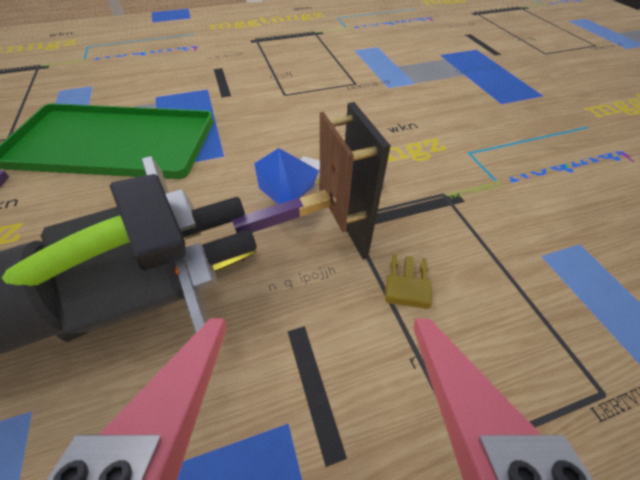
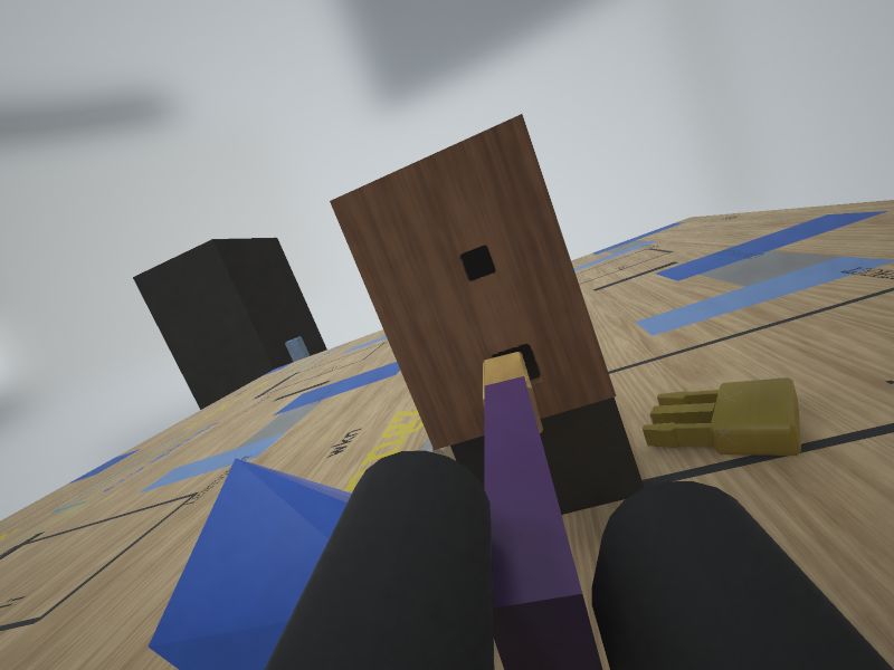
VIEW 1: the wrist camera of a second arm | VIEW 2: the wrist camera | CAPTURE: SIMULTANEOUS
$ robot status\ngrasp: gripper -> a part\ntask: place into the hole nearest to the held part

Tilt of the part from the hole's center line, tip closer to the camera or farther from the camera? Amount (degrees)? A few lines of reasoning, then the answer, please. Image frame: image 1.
If it were straight, the part would be seen about 74° from end-on
It's seen about 74° from end-on
Its back end leans 74 - 74 = 0°
=> 0°
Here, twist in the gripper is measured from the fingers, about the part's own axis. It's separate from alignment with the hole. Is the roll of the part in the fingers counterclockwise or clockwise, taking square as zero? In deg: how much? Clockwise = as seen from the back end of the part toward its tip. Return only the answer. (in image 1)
Counterclockwise, 21°
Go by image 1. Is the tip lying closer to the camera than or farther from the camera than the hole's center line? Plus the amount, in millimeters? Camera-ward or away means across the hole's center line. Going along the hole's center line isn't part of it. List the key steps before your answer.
Image 1: tip at (327, 198), hole at (332, 200)
Image 2: tip at (506, 373), hole at (516, 368)
Let g be the gap along the axis, d the offset away from image 1's camera, and s the offset downward in image 1
s ≈ -1.9 mm
In image 1 it looks 2.9 mm out along the axis: 0.96 g + 0.29 d = 2.9
In image 2 it looks 1.1 mm out along the axis: 0.3 g + 0.84 d + 0.45 s = 1.1
Solving: g = 2.6 mm, d = 1.4 mm
=> Farther, 1.4 mm
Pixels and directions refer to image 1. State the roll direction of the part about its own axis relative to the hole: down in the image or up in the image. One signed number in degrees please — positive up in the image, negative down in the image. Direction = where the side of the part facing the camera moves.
-5
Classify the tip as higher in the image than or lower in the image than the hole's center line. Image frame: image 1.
Higher
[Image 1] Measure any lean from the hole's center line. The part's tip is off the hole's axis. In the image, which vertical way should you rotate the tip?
Down
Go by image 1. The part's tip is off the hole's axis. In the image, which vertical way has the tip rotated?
Up
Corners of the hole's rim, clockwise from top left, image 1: (330, 190), (335, 199), (334, 209), (329, 200)
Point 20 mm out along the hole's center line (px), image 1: (305, 207)
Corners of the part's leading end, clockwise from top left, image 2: (483, 360), (520, 351), (529, 386), (493, 394)
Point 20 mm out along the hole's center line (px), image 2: (518, 400)
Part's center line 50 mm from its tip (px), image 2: (529, 523)
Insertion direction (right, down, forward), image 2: [0.14, -0.22, 0.97]
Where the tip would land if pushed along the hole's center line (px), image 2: (506, 369)
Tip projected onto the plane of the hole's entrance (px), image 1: (331, 197)
